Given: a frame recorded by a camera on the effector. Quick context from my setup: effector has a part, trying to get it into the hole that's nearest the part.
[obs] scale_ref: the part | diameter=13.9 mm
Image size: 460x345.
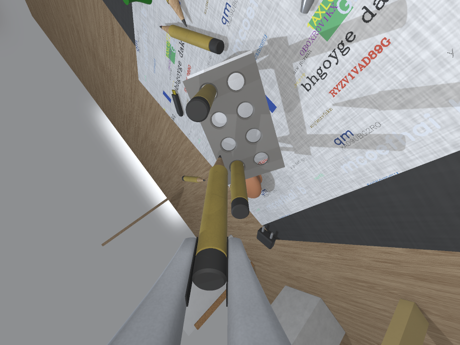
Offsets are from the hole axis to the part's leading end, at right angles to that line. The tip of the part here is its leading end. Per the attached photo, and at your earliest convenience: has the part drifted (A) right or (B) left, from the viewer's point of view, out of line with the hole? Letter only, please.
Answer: B

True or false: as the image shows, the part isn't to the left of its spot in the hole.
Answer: False

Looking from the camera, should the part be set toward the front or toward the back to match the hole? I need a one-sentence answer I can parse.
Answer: It should be set toward the back.

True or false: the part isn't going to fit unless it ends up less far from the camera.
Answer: False

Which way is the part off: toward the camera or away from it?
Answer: Toward the camera, 4 mm.

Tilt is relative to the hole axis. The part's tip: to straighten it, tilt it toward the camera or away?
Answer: Away, by 2°.
